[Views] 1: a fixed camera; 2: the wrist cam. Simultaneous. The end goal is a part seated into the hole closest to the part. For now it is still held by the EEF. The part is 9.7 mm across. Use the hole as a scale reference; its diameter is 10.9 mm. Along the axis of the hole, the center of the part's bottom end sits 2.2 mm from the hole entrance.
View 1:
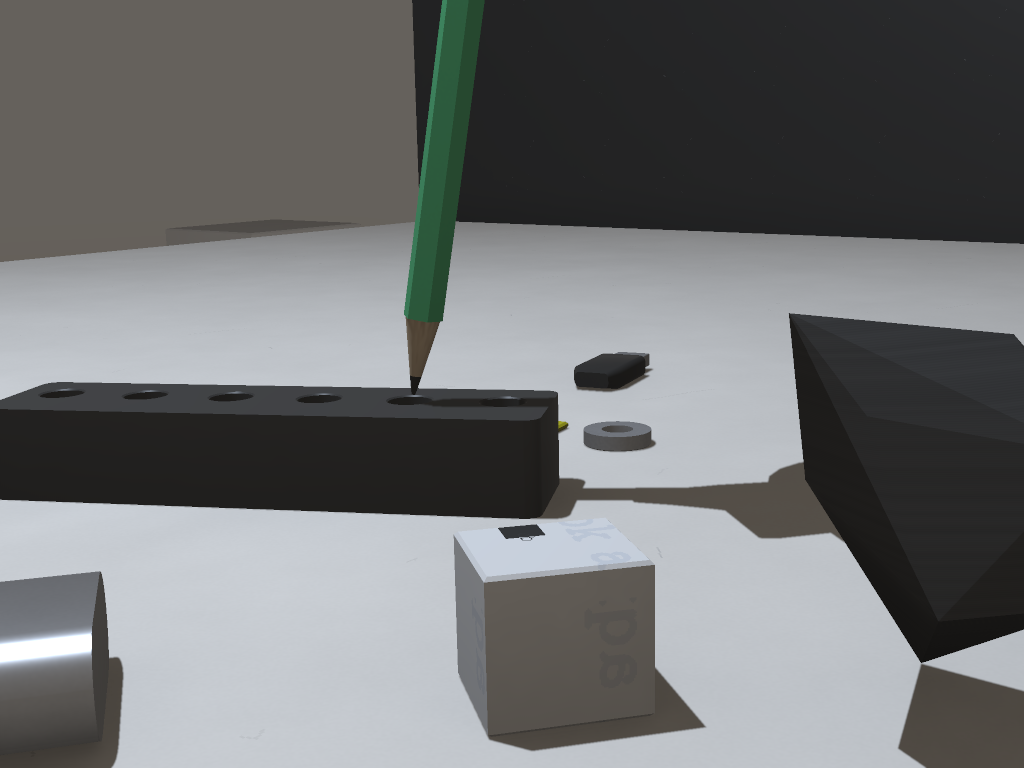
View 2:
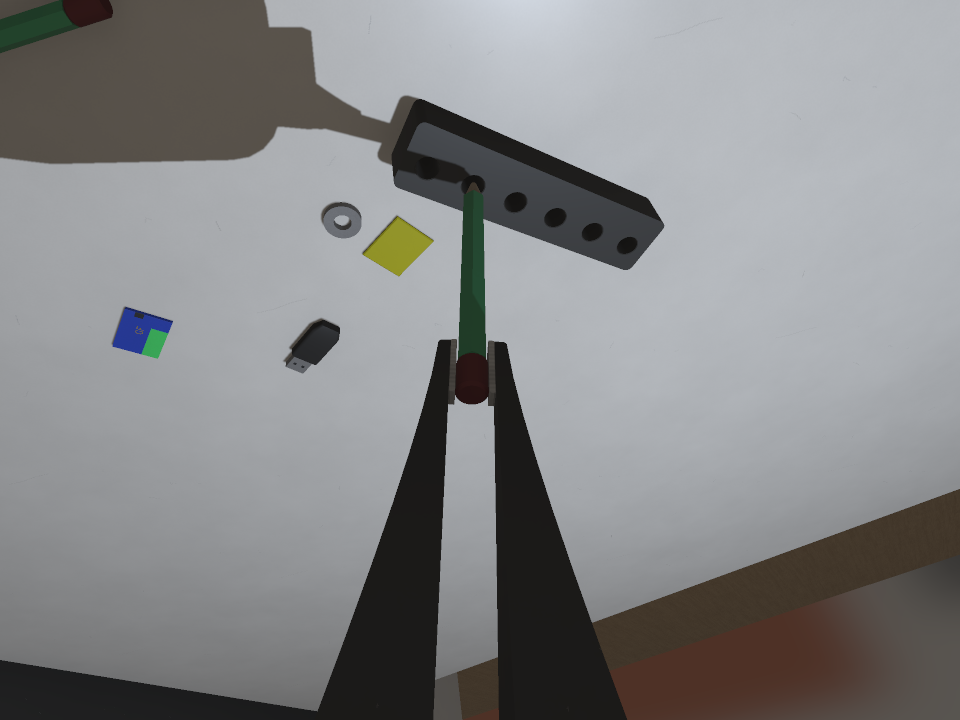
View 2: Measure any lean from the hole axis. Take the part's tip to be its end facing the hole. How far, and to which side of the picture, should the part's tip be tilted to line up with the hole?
7° to the left
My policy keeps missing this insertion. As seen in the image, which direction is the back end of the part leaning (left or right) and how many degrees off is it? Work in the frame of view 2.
Left, 7 degrees
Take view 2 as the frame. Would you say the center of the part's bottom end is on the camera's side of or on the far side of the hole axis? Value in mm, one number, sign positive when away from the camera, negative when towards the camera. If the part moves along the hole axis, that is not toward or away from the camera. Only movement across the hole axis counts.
-4.0
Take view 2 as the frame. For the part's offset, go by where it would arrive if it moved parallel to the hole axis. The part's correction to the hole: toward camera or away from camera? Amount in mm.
Away from camera, 4.0 mm.
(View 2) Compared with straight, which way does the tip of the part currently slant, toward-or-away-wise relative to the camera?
Away from the camera
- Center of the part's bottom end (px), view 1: (413, 394)
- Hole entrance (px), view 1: (409, 399)
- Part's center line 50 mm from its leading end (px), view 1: (439, 184)
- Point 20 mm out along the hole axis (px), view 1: (406, 318)
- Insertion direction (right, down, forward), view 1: [0.02, 0.98, 0.20]
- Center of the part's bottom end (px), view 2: (473, 180)
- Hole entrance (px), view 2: (473, 186)
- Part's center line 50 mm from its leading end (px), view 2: (473, 237)
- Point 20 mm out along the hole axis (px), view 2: (479, 210)
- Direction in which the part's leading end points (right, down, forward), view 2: [0.00, -0.67, 0.74]
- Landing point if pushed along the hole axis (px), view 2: (472, 178)
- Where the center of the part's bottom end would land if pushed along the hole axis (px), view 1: (413, 403)
